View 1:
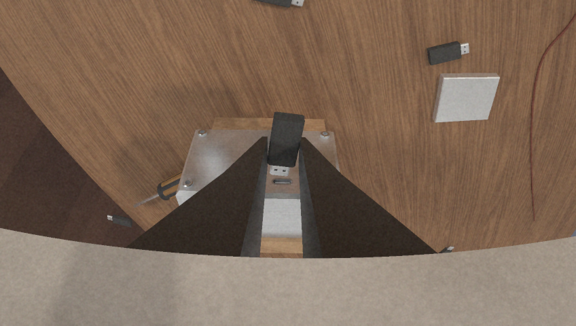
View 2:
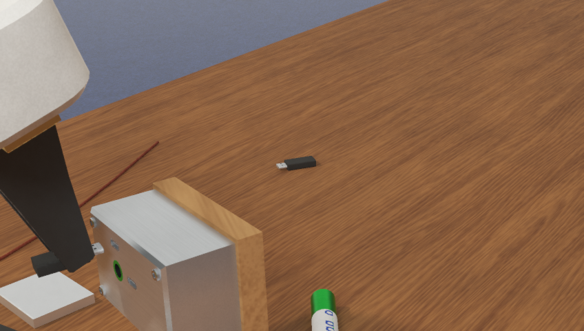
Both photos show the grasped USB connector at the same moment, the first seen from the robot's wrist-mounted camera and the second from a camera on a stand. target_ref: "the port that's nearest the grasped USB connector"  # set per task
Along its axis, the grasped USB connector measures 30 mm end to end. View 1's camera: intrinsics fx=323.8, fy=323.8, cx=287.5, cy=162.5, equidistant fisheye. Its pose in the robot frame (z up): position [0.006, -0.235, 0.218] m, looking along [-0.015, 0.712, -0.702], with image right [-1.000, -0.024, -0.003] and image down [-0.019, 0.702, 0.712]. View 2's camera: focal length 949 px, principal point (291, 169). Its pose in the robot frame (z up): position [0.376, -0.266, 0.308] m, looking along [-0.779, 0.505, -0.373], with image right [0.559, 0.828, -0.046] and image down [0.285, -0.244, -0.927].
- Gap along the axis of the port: 7 mm
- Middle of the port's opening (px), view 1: (282, 181)
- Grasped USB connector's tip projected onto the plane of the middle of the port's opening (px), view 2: (115, 243)
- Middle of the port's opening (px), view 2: (114, 244)
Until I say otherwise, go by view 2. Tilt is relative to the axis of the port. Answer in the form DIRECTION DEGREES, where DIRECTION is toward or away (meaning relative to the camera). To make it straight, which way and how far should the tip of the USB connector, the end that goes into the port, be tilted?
away 8
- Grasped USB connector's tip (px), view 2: (101, 247)
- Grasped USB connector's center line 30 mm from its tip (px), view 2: (35, 267)
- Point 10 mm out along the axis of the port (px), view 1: (282, 166)
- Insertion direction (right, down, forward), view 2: [0.83, -0.24, 0.50]
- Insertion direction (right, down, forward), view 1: [-0.02, 0.70, 0.71]
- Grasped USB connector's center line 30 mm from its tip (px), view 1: (289, 117)
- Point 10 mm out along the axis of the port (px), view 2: (94, 251)
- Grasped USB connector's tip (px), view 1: (279, 173)
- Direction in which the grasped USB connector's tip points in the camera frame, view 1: [-0.15, 0.73, 0.67]
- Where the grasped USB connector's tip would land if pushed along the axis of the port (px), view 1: (278, 184)
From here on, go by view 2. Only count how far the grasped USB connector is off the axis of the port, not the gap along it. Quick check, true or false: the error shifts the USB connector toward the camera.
True
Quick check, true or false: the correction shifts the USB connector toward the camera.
False
